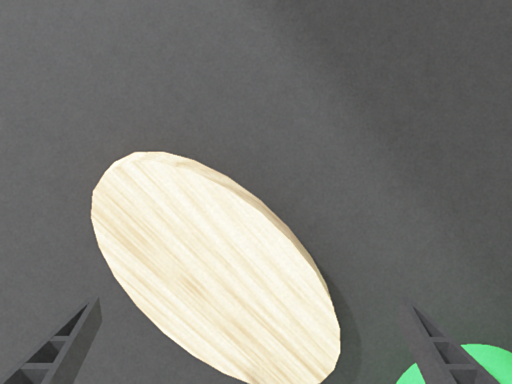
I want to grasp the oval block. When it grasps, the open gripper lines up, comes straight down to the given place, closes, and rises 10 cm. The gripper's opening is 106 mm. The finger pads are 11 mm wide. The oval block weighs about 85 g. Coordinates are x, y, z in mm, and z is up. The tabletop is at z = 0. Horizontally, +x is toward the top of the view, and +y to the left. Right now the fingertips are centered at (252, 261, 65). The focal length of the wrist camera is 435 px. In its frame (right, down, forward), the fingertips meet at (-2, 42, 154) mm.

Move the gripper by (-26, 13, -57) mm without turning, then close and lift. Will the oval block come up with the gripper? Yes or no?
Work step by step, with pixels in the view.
Open fingertips: (117, 280) and (330, 281)
Their height above the table: 8 mm
Way in: clear.
The fingers overlap it by 6 mm from their tips.
Width at the pads: 102 mm
Once gripped, the pads press on it about 30° from head-on.
Weight: about 85 g
Center of mass: (225, 280), 1 mm horizontally from the middle of where it's gripped
The pads can hold that.
Answer: Yes

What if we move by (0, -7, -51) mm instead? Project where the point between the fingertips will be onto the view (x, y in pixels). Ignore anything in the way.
(265, 240)

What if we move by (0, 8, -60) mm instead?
(234, 231)

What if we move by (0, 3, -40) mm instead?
(244, 252)

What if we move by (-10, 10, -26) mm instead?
(226, 291)

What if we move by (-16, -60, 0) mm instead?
(411, 344)

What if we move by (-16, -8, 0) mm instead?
(273, 345)

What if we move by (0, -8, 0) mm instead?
(273, 309)

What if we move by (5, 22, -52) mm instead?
(204, 229)
